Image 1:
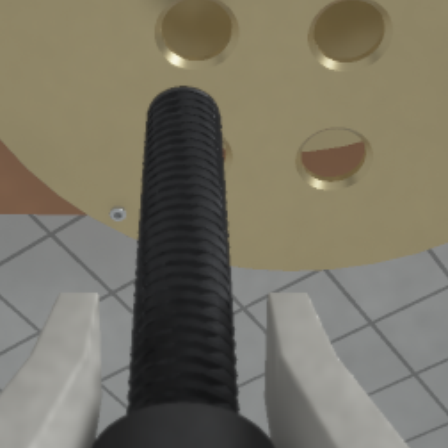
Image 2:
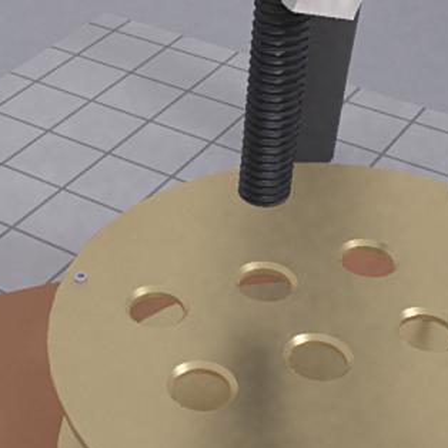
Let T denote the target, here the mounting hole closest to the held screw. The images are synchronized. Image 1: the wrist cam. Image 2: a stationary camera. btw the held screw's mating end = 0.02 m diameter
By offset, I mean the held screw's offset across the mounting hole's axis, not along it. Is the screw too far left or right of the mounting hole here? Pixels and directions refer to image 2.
left
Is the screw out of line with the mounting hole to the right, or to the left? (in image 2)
left
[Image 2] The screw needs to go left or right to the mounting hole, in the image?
Right
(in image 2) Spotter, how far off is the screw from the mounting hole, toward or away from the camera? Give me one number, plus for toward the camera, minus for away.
-2.0 mm
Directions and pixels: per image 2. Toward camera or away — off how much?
2.0 mm away from the camera.
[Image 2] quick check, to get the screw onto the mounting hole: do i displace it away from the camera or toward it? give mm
toward the camera, 2.0 mm
